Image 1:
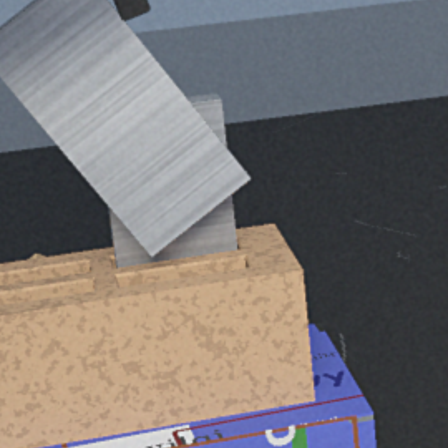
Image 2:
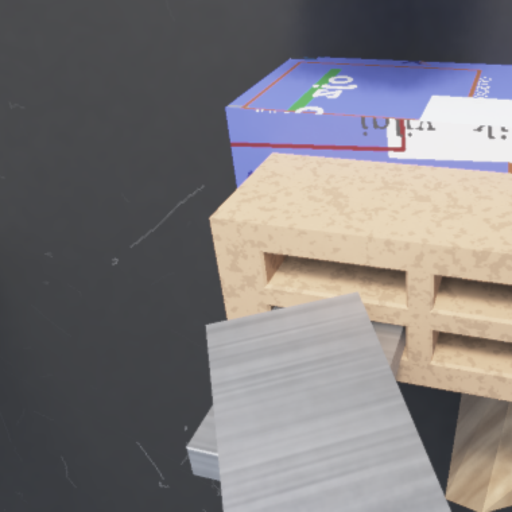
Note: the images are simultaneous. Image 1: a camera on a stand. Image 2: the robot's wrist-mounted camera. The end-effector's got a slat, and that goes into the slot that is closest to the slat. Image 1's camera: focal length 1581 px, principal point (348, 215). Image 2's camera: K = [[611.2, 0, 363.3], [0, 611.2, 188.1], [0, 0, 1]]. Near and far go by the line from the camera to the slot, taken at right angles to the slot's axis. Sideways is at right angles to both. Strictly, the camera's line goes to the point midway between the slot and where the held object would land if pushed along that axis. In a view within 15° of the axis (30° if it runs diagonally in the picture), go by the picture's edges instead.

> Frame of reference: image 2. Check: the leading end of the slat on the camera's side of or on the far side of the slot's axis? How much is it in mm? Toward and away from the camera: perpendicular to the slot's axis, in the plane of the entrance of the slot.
far side, 4 mm
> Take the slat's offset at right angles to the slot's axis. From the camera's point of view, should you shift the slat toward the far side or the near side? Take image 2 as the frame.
The near side
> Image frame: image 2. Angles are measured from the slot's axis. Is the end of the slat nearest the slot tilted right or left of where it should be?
left
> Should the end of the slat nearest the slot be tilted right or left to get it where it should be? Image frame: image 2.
right
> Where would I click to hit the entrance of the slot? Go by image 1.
(183, 270)
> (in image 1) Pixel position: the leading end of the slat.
(200, 215)
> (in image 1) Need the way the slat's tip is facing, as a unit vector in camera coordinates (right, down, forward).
[0.59, 0.75, 0.30]
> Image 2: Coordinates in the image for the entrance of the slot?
(332, 279)
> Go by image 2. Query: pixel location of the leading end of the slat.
(285, 320)
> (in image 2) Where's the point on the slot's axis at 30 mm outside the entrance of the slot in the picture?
(276, 385)
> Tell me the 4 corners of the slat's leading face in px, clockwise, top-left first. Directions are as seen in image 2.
(205, 324), (357, 290), (359, 317), (211, 350)
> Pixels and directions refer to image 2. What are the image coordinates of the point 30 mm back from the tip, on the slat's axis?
(319, 452)
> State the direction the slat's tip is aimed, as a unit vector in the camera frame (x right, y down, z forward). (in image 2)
[-0.28, -0.50, 0.82]
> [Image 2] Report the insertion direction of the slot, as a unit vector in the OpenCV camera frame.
[0.27, -0.46, 0.85]
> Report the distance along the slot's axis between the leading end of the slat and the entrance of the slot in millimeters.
13 mm
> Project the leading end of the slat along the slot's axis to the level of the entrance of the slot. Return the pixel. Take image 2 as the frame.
(308, 282)
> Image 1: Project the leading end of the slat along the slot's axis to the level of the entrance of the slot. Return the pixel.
(205, 265)
